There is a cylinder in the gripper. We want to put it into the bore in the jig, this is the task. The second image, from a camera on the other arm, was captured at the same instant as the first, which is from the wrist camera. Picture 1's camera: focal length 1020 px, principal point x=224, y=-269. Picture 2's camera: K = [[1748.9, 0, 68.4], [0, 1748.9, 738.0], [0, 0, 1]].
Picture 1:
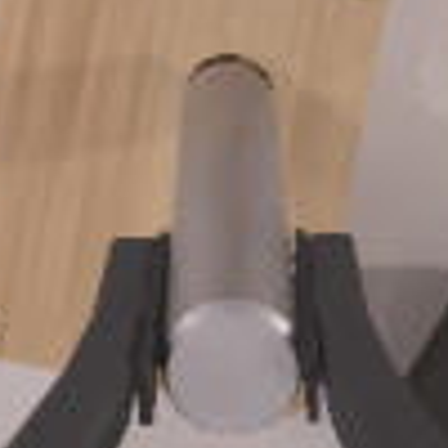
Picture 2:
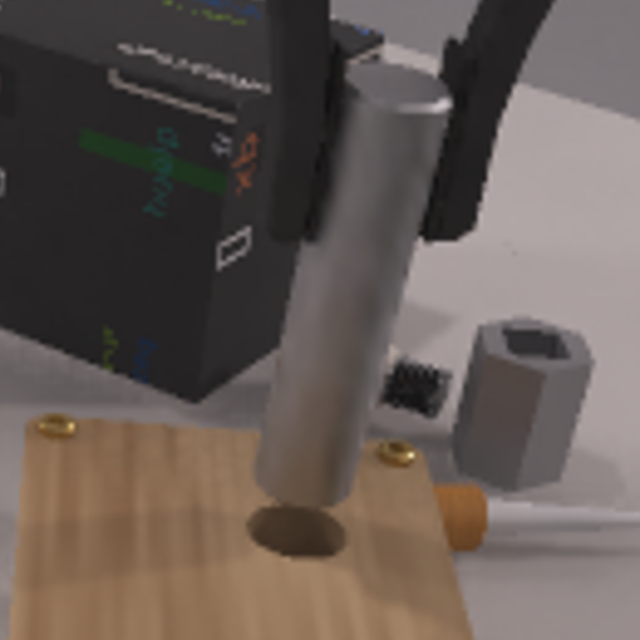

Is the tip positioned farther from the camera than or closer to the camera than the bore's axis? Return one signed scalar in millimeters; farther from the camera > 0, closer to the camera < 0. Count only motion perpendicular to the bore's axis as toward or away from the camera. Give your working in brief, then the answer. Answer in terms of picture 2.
Picture 2: tip at x=301, y=484, bore at x=297, y=531
Picture 1: tip at x=227, y=104, bore at x=229, y=98
Let g be the gap along the axis, d the offset away from picture 2's camera, and s the offset to the right in picture 2
s ≈ -0.8 mm
In picture 2 it looks 7.7 mm out along the axis: 0.85 g + 0.52 d = 7.7
In picture 1 it looks 1.0 mm out along the axis: 0.37 g - 0.88 d + 0.3 s = 1.0
Solving: g = 7.9 mm, d = 1.9 mm
=> 1.9
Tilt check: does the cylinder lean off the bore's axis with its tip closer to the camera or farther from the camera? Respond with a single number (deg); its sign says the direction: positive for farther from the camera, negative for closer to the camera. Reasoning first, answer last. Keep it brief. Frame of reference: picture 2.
If it were straight, the cylinder would be seen about 60° from end-on
It's seen about 58° from end-on
Its back end leans 60 - 58 = 2° closer to the camera, so its tip points farther from the camera
=> 2
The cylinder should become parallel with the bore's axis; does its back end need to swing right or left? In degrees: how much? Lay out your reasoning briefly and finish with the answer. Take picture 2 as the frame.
Tip at x=301, y=484
50 mm back along its center line: x=369, y=198
If it were straight, that would be at x=355, y=191
The difference has a component of 14.7 px right
At about 6.86 px/mm, that's 14.7 / 6.86 = 2.1 mm
Its back end leans asin(2.1 / 50) = 2° that way, so its tip points left
=> Left, 2°
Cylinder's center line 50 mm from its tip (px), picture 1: x=231, y=279
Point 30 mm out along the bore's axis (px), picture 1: x=226, y=174
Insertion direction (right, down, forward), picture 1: [0.02, -0.04, 1.00]
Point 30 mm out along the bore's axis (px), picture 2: x=328, y=368
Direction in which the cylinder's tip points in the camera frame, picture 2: [-0.11, 0.74, 0.66]
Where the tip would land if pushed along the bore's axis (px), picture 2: x=293, y=524
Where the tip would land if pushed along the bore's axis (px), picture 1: x=228, y=87
